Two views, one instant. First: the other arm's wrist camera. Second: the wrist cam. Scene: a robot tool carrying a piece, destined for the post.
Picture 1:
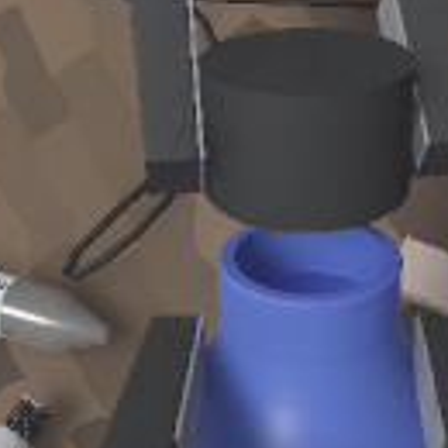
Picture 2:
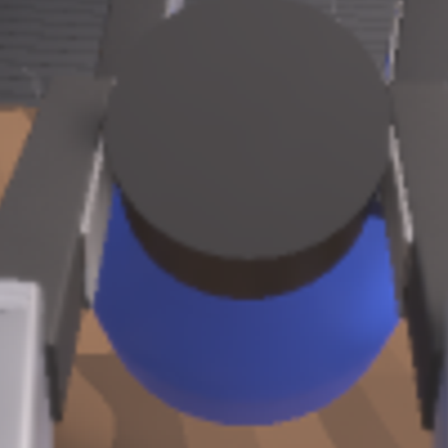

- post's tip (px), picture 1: x=310, y=254
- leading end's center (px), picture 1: x=307, y=184
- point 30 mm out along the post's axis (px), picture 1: x=310, y=89
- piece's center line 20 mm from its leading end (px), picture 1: x=306, y=75
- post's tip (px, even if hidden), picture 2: x=251, y=160
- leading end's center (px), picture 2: x=246, y=178
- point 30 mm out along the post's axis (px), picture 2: x=253, y=84
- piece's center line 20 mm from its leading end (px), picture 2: x=248, y=128
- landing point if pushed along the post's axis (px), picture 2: x=246, y=199
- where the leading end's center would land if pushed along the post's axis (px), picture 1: x=307, y=236
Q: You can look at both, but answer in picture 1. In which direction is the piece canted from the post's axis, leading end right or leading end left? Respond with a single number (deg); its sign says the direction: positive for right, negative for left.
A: 0.4
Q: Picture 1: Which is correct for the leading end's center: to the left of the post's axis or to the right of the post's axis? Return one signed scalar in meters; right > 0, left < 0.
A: 0.000
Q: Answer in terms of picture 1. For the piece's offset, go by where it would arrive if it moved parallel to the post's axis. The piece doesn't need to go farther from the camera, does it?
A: No, it doesn't.
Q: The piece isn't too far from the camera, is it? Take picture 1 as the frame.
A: Yes, it is.
